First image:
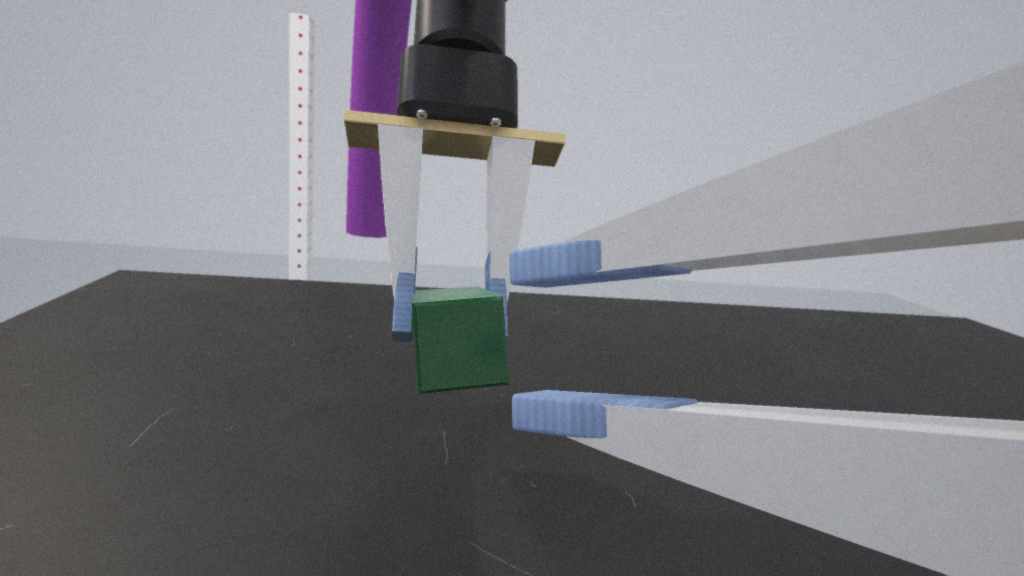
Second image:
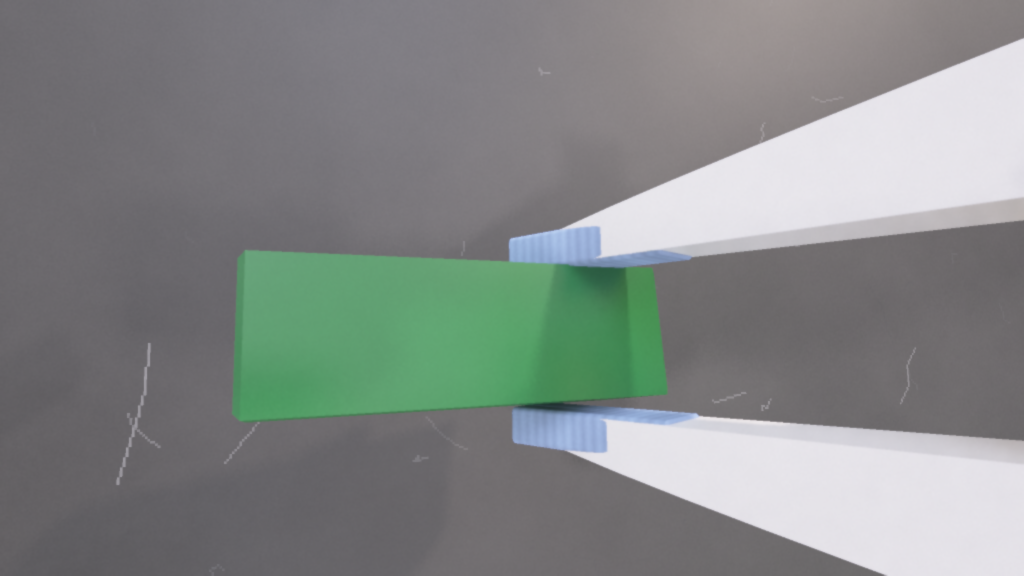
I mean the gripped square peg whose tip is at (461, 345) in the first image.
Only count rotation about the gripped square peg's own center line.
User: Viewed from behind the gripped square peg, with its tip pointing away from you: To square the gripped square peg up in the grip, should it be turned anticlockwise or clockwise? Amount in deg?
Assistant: 8° anticlockwise
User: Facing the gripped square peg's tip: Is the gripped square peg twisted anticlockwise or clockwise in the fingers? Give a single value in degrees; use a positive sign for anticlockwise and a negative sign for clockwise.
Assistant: 8
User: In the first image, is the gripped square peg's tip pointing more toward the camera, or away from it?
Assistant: toward
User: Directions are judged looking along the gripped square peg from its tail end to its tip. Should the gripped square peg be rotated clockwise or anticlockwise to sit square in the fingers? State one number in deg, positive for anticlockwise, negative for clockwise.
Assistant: 8
